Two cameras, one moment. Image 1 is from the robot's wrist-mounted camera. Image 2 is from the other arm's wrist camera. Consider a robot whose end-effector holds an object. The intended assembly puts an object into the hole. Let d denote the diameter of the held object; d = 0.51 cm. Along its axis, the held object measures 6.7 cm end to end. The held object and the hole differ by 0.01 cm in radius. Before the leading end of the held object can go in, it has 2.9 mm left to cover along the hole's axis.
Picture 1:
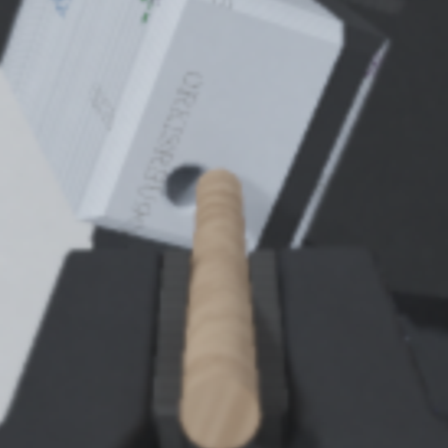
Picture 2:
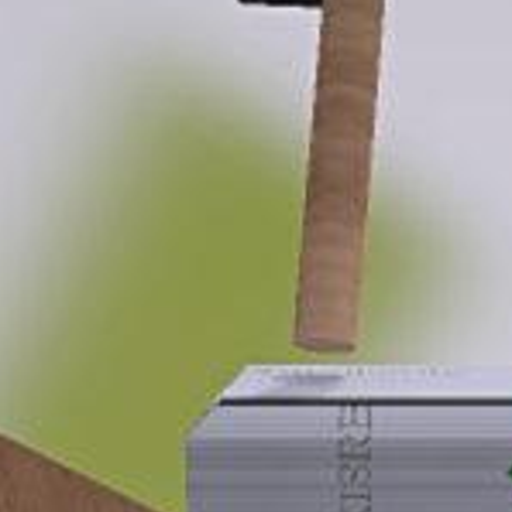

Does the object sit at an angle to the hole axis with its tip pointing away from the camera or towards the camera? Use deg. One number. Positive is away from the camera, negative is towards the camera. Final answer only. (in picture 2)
-20
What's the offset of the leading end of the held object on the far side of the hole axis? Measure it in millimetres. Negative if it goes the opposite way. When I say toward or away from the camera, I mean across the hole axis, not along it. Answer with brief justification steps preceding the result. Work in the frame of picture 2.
Picture 2: tip at (324, 346), hole at (306, 378)
Picture 1: tip at (219, 191), hole at (188, 188)
Let g be the gap along the axis, d the offset away from picture 2's camera, and s the offset to the right in picture 2
s ≈ 1.4 mm
In picture 2 it looks 2.6 mm out along the axis: 0.99 g + 0.13 d = 2.6
In picture 1 it looks 2.2 mm out along the axis: 0.48 g - 0.68 d - 0.56 s = 2.2
Solving: g = 2.9 mm, d = -2.3 mm
So: -2.3
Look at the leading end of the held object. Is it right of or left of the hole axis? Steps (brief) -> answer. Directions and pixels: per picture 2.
Tip at (324, 346), hole at (306, 378)
Gap along the axis ≈ 2.9 mm
Pushed straight in, it lands at (324, 382)
Its miss has a component of 17.8 px right
Scale that way ≈ 12.33 px/mm
Offset = 17.8 / 12.33 = 1.4 mm
So: Right
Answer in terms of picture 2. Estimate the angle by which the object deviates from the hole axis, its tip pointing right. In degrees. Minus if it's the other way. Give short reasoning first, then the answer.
Tip at (324, 346)
20 mm back along its center line: (344, 106)
If it were straight, that would be at (320, 85)
The difference has a component of 25.1 px right
At about 12.69 px/mm, that's 25.1 / 12.69 = 2.0 mm
Its back end leans asin(2.0 / 20) = 6° that way, so its tip points left
So: -6
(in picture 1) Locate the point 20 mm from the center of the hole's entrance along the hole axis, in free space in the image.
(243, 266)
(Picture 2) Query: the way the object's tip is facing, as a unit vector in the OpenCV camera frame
[-0.08, 0.99, -0.09]
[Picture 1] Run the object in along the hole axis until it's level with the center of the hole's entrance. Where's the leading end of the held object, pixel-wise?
(211, 180)
